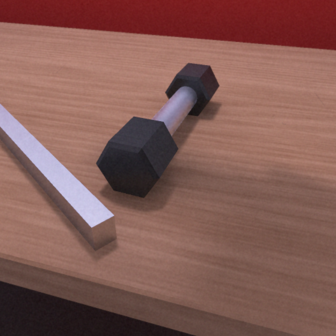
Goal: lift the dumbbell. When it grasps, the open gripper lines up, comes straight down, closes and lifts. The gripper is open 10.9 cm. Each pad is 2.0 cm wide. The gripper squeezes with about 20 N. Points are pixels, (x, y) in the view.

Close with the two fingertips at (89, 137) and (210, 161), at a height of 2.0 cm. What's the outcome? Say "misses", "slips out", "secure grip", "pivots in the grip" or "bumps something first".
pivots in the grip
